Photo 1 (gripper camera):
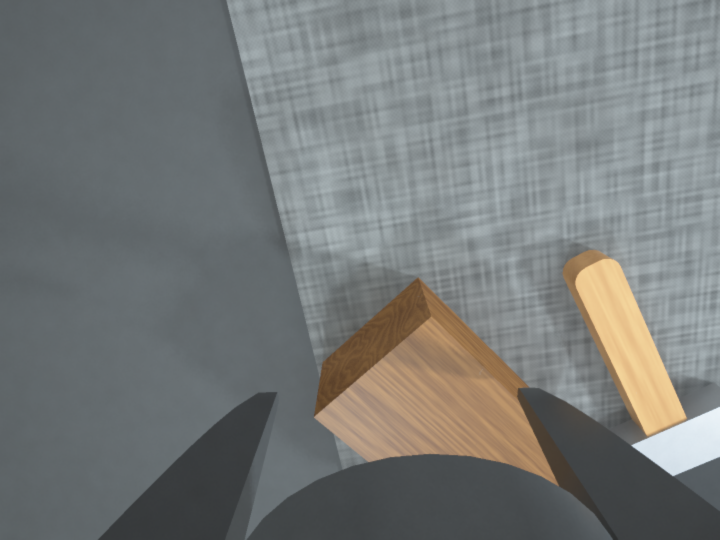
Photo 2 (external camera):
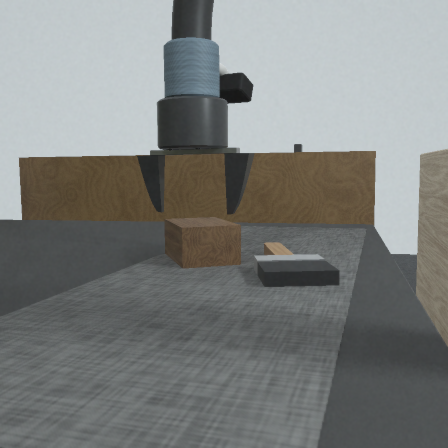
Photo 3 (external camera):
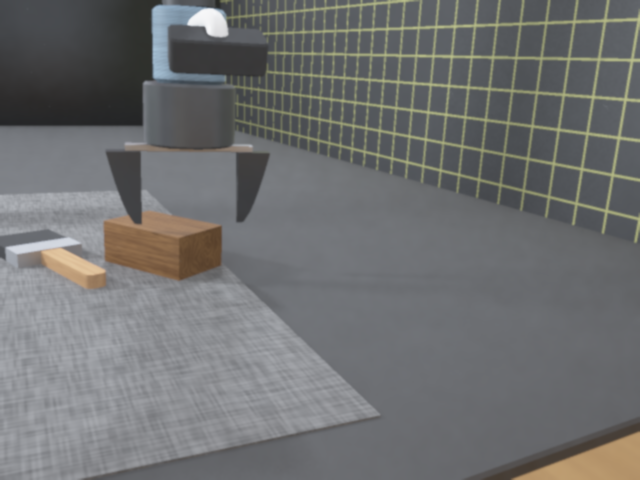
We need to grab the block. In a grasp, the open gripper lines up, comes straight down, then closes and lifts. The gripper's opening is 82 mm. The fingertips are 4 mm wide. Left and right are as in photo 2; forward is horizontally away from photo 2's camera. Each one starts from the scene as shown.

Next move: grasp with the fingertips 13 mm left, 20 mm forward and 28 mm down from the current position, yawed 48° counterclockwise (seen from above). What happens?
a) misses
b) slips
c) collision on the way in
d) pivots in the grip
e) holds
a

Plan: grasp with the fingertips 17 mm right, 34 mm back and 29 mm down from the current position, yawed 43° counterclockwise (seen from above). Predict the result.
It's held firmly, and lifts cleanly.

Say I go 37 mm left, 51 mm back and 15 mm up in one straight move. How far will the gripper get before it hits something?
All the way

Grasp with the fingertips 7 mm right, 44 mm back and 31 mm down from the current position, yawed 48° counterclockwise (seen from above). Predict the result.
It's held firmly, and lifts cleanly.

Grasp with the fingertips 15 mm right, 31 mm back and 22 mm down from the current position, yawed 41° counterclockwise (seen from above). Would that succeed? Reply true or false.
true

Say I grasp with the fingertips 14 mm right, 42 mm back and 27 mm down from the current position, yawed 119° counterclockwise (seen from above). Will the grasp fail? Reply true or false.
true

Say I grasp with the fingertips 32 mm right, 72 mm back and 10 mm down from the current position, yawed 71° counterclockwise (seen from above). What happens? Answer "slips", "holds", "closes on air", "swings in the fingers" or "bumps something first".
slips

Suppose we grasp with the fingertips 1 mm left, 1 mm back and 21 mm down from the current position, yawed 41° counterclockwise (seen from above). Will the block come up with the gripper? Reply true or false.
true

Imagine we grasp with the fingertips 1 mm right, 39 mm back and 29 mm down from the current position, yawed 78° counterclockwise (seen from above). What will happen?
A finger hits the block on the way in.

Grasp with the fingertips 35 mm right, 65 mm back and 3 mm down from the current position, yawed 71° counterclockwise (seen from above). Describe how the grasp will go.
The fingers miss it, and close on air.

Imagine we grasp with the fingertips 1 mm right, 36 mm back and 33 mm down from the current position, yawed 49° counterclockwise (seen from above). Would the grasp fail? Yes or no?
No

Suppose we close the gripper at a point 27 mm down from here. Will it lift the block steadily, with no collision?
No
